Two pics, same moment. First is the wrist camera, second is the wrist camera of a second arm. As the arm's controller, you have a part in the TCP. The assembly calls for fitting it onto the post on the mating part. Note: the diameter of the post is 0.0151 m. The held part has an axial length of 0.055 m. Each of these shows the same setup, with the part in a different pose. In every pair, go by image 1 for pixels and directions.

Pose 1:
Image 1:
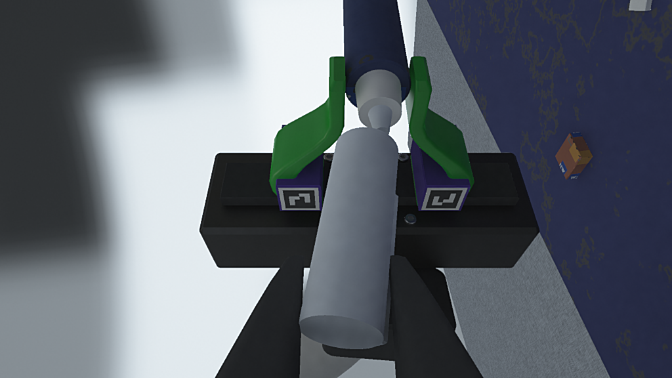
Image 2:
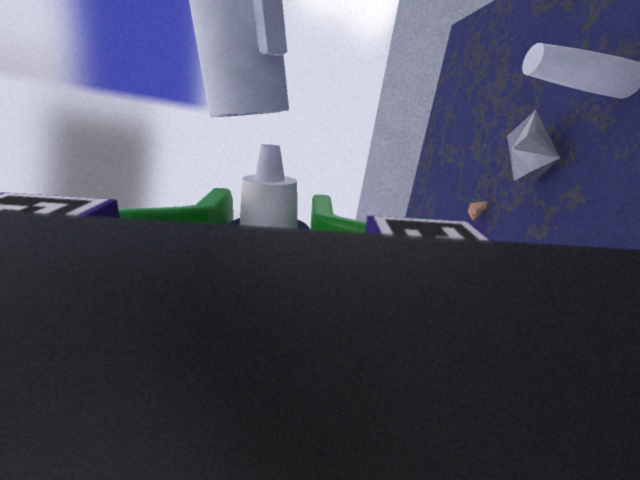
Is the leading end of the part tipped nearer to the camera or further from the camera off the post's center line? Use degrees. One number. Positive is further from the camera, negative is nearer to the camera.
+1.9
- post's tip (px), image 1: (381, 132)
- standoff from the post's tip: 6.8 mm

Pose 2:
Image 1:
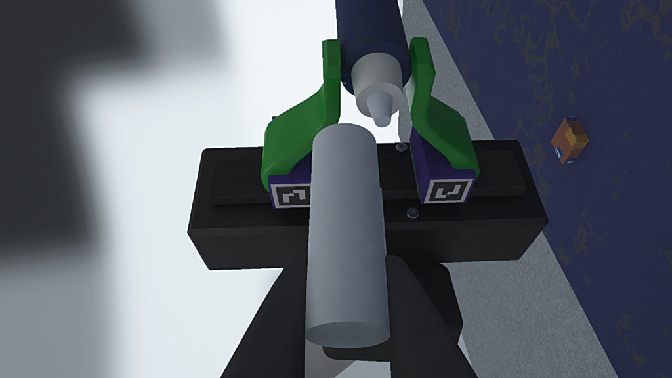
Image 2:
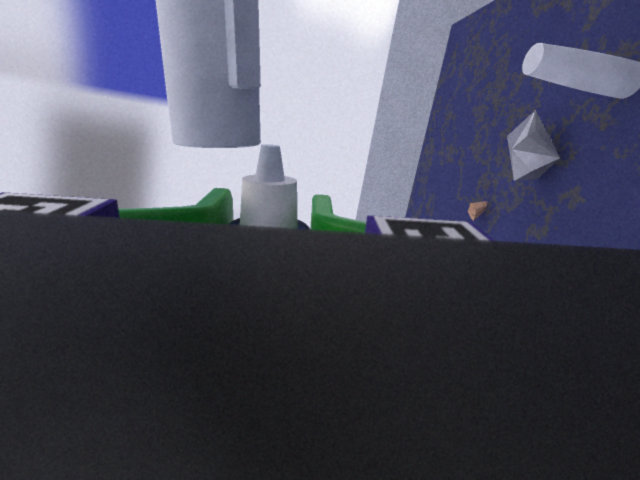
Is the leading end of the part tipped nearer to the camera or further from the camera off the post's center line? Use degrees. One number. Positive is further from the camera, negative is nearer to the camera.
-0.4
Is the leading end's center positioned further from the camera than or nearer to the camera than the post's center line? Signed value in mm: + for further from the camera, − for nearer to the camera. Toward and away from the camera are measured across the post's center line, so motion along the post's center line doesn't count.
+7.1
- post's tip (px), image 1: (382, 121)
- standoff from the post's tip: 0.5 mm

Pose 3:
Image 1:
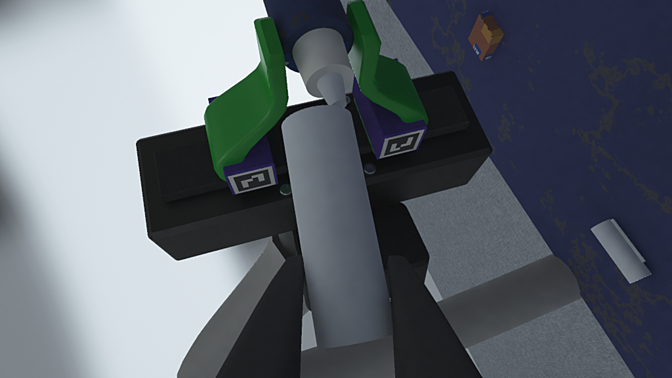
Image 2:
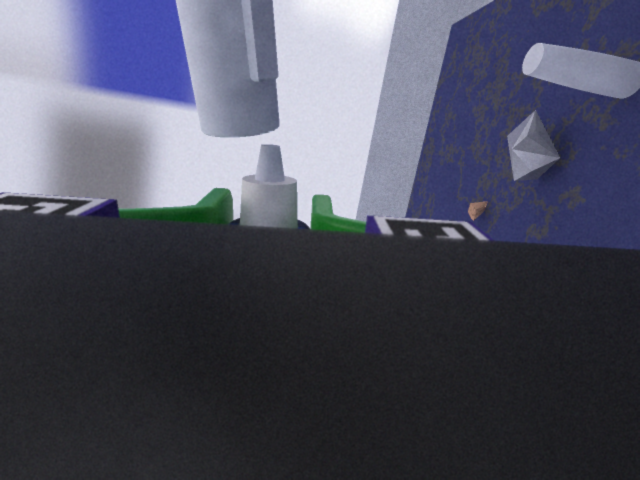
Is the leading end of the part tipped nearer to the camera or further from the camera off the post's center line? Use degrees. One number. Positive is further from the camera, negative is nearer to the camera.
-8.6
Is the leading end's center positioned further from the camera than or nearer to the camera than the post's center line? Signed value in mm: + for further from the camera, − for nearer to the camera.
-1.9
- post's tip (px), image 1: (338, 105)
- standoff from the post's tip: 3.5 mm

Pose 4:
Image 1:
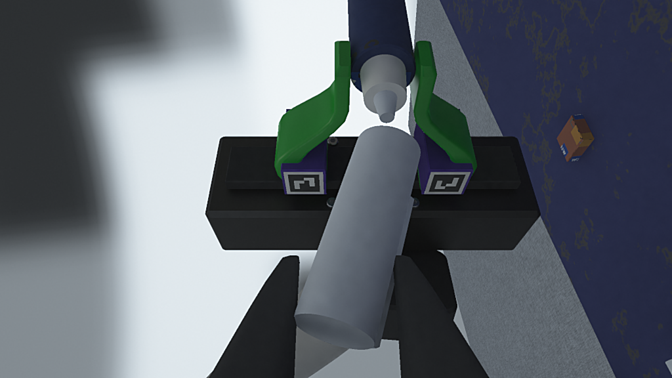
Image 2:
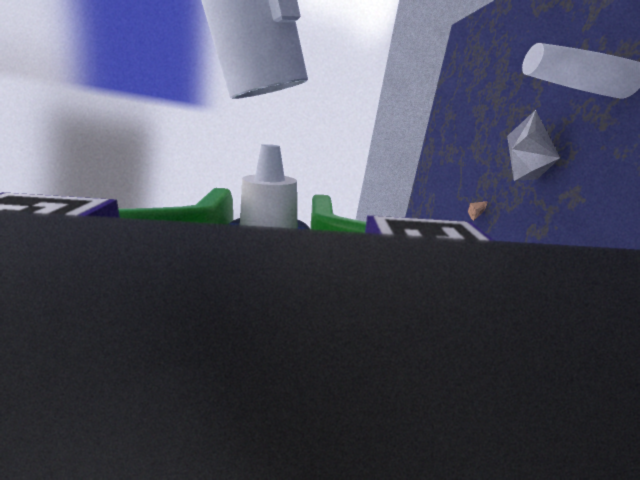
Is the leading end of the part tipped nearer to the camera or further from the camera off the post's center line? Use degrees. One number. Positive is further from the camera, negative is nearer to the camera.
+2.8
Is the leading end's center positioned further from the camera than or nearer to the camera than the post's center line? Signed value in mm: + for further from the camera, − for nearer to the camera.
-0.4
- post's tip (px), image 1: (387, 117)
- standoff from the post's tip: 12.4 mm
